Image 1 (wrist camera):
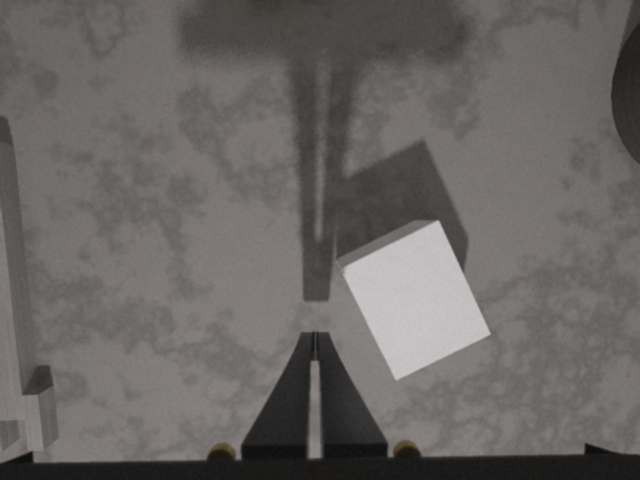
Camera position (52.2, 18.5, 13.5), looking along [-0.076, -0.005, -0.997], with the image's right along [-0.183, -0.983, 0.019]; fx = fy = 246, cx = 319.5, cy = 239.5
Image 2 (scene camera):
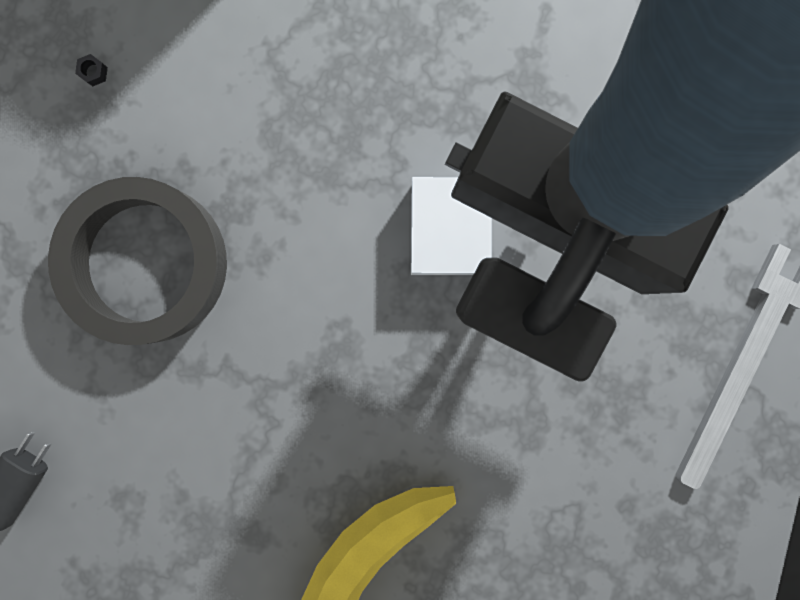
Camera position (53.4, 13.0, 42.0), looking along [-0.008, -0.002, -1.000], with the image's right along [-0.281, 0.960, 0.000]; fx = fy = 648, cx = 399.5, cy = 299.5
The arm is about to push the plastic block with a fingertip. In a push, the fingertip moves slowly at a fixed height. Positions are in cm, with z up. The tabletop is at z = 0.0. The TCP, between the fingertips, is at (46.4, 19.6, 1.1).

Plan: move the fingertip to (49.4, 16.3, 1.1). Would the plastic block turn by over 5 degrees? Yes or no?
Yes

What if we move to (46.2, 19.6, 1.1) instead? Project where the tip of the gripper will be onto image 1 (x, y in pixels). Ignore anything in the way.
(315, 339)

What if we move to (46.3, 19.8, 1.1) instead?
(311, 338)

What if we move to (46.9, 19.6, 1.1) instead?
(313, 326)
